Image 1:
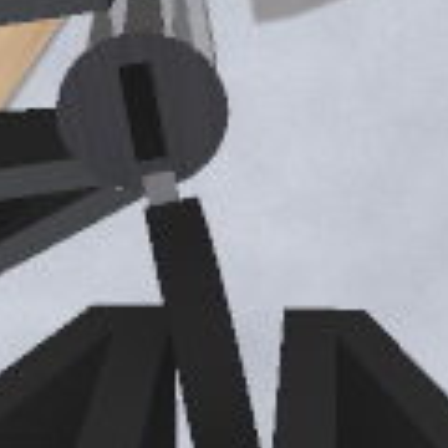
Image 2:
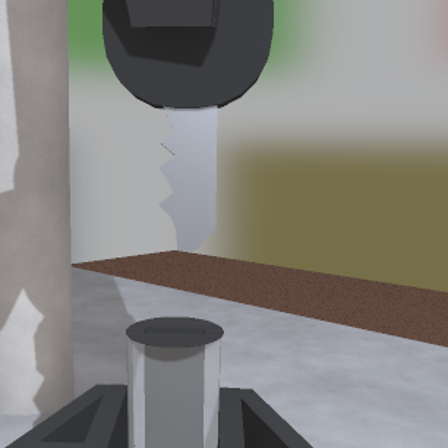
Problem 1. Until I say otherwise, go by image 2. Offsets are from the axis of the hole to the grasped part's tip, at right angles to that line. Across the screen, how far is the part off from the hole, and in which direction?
1.6 mm to the right
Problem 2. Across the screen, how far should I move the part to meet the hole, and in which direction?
1.6 mm to the left
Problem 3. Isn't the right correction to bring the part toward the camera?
Yes
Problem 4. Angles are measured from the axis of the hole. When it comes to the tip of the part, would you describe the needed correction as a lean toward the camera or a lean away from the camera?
Away
